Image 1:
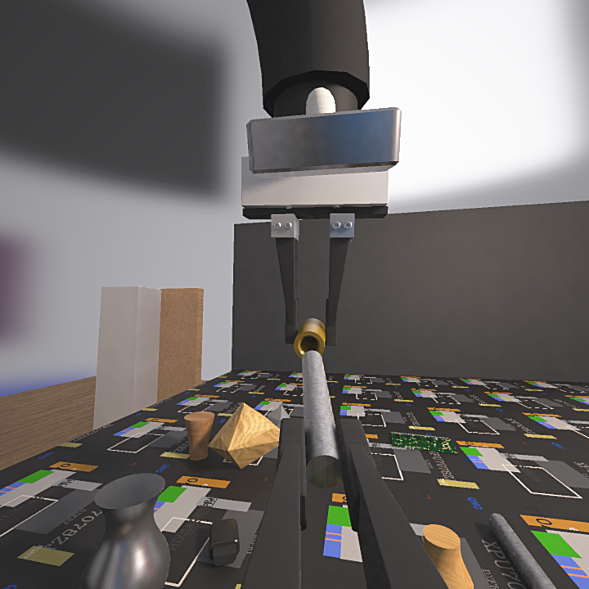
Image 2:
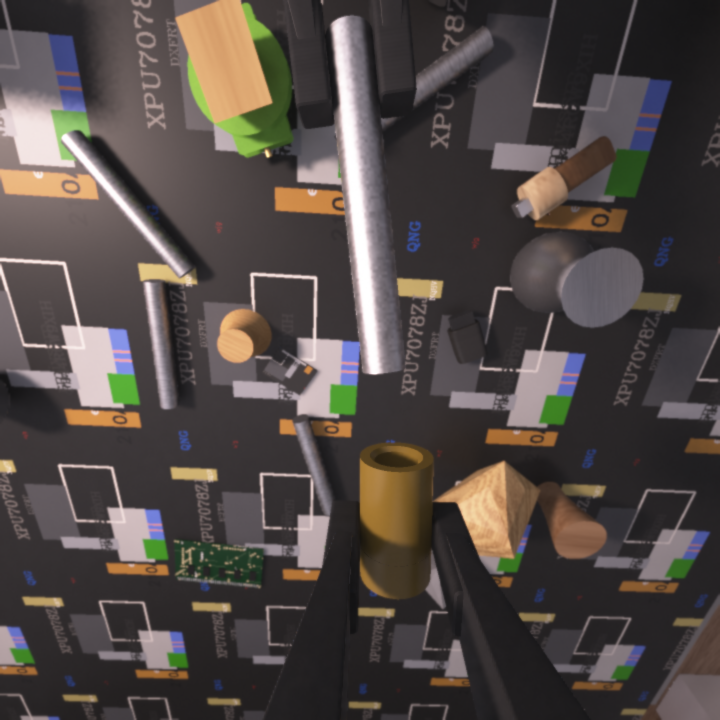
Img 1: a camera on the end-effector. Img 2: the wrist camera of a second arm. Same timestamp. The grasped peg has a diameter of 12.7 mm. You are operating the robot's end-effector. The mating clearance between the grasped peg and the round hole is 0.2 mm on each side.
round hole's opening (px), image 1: (309, 346)
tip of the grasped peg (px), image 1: (312, 360)
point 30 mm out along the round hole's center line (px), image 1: (305, 362)
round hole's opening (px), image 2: (396, 455)
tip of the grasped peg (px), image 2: (384, 369)
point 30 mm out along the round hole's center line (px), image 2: (397, 357)
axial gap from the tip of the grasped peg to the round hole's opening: 26.3 mm
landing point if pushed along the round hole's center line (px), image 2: (383, 455)
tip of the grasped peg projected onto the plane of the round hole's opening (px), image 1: (314, 346)
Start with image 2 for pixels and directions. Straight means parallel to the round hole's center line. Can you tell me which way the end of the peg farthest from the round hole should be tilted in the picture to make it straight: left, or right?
Right
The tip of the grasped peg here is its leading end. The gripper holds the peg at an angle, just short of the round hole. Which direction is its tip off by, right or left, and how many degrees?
Right, 6 degrees
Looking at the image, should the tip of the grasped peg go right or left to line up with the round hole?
right
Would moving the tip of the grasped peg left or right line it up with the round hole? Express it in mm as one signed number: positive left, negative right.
-3.8
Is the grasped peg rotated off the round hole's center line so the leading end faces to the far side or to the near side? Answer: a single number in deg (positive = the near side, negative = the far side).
1
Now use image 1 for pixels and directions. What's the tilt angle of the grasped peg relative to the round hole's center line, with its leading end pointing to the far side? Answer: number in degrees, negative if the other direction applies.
0
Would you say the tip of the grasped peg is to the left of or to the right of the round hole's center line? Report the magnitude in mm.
right, 3.7 mm
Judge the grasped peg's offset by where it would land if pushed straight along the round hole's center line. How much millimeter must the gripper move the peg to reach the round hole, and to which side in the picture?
3.7 mm to the left
